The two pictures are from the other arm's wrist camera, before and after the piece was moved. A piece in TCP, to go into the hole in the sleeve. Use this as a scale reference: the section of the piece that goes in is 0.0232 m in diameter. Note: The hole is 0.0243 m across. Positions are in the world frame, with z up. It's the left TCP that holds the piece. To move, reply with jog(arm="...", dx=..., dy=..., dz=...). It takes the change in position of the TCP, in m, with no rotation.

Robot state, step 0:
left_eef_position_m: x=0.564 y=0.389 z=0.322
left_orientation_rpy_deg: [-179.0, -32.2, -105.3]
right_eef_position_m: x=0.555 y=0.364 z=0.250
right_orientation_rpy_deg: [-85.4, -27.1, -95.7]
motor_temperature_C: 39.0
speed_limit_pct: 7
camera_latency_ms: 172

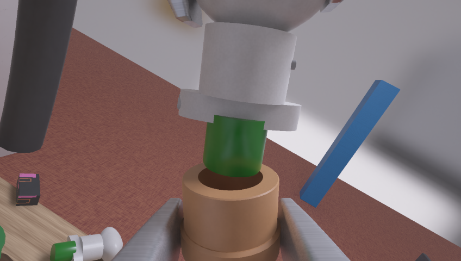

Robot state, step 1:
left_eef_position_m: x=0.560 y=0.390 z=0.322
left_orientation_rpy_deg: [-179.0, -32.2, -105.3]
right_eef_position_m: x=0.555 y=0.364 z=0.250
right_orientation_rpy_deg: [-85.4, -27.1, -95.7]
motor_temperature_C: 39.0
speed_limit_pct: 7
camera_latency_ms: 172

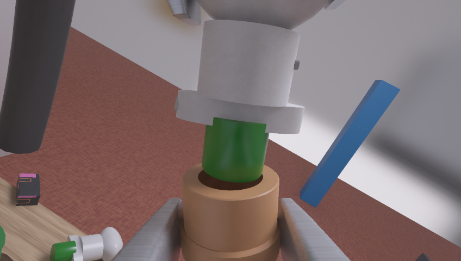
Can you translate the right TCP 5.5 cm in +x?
jog(arm="right", dx=0.055, dy=0.000, dz=0.000)
